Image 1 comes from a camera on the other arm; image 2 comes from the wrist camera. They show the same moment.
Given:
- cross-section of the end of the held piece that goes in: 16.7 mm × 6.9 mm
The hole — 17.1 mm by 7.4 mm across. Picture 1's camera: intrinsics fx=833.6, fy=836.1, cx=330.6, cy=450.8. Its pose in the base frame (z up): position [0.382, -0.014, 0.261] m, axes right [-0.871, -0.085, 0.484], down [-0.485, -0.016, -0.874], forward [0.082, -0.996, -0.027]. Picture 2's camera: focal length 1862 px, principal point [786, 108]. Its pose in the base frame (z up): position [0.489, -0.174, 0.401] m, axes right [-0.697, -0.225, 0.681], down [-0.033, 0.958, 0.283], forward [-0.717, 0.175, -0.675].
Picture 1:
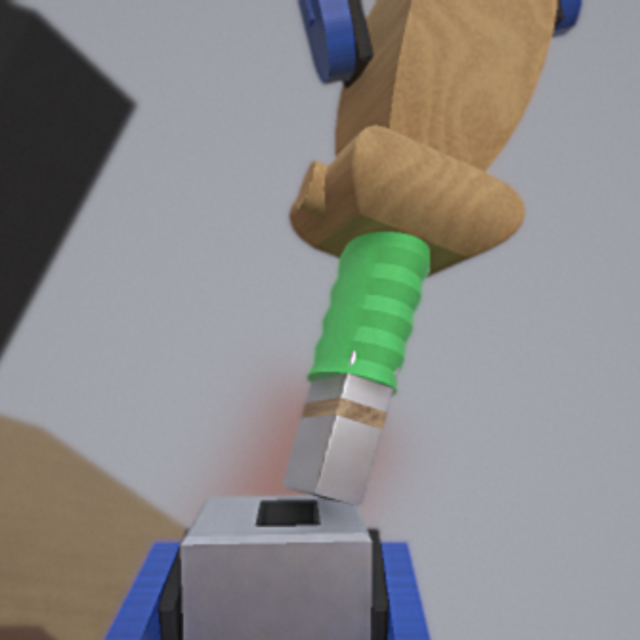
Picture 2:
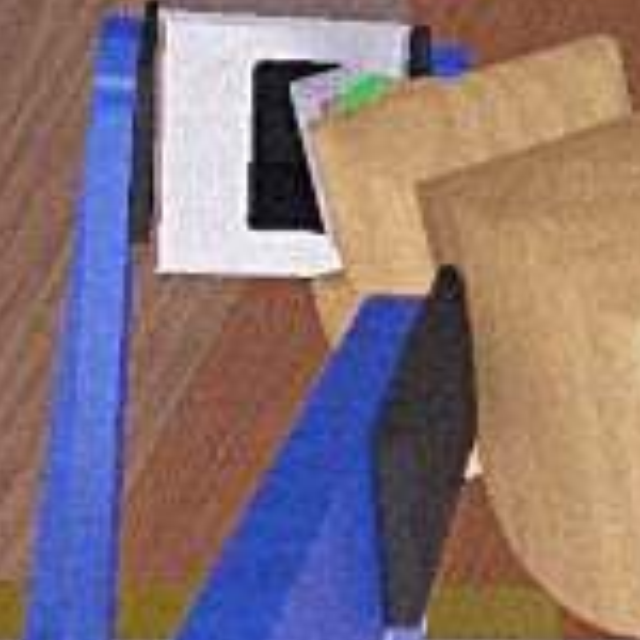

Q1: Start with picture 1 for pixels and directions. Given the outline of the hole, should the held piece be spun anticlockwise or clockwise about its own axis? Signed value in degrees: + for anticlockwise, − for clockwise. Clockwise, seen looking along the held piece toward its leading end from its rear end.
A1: -15

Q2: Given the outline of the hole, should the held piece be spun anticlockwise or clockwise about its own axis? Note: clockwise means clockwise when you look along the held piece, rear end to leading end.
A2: Clockwise

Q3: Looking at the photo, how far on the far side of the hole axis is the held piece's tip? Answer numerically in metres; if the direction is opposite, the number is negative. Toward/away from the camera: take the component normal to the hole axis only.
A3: 0.0006

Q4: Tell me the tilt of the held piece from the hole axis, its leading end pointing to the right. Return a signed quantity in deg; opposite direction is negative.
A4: -16

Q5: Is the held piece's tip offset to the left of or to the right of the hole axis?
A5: Right

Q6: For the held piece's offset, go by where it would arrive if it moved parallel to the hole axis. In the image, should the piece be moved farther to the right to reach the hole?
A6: No

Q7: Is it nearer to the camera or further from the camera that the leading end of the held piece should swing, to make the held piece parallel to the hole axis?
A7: Further

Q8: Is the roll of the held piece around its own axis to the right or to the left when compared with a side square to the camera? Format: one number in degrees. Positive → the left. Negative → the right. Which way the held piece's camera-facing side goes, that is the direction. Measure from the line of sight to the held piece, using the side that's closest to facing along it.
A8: -18
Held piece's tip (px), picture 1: [319, 496]
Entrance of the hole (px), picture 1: [288, 511]
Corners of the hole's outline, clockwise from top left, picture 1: [264, 500], [313, 499], [316, 525], [259, 526]
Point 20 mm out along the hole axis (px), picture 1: [285, 366]
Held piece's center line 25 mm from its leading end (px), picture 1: [366, 325]
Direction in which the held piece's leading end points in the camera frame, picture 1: [-0.26, 0.96, -0.08]
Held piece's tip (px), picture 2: [341, 153]
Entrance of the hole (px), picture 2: [294, 147]
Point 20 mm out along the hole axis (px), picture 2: [291, 237]
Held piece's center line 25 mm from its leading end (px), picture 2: [431, 213]
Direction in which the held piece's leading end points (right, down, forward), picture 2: [-0.51, -0.19, 0.84]
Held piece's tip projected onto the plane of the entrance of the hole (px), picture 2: [341, 144]
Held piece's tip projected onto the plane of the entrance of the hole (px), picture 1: [319, 510]
